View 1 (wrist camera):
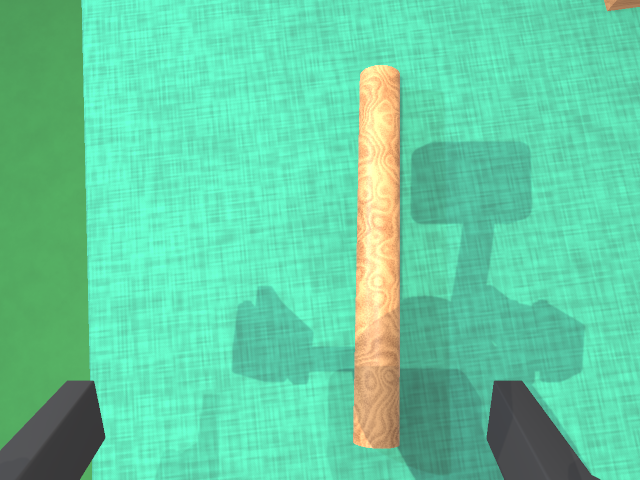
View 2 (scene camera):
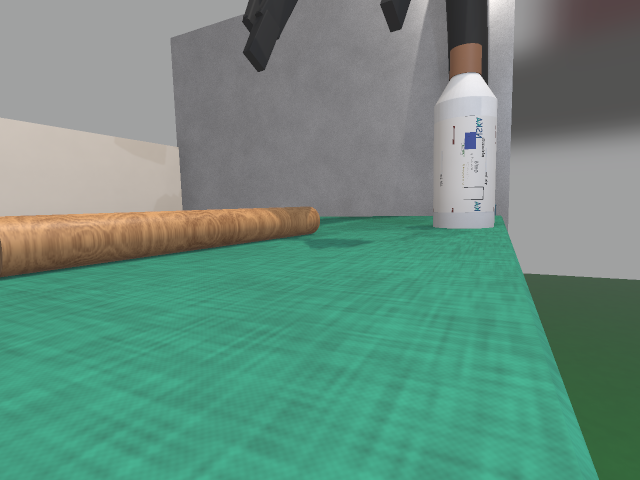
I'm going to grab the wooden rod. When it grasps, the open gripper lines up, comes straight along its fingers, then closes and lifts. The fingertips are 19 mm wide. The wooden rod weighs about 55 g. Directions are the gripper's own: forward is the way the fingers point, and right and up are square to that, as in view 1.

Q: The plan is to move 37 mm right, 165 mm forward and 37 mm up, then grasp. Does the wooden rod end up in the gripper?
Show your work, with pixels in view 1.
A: Open fingertips: [284, 164] and [468, 163]
Their height above the table: 13 mm
Way in: clear.
The fingers overlap it by 18 mm from their tips.
Width at the pads: 23 mm
Once gripped, the pads press on it head-on.
Weight: about 55 g
Center of mass: [378, 246]
The pads can hold that.
Answer: Yes

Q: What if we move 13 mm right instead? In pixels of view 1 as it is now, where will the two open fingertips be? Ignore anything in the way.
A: [148, 410] and [539, 411]
